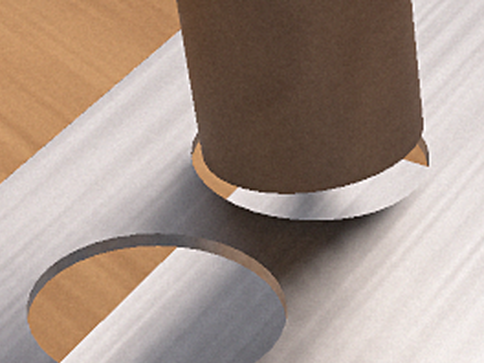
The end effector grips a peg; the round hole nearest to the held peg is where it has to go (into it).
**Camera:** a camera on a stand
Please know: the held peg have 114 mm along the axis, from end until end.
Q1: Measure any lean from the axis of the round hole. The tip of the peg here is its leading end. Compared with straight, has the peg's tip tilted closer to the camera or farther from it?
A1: Closer to the camera.

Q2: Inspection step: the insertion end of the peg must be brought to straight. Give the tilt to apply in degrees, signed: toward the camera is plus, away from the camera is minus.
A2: -3°

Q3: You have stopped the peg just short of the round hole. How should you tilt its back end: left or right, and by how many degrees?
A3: Right, 10°

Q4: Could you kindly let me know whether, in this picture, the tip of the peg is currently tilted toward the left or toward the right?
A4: The tip is tilted toward the right.
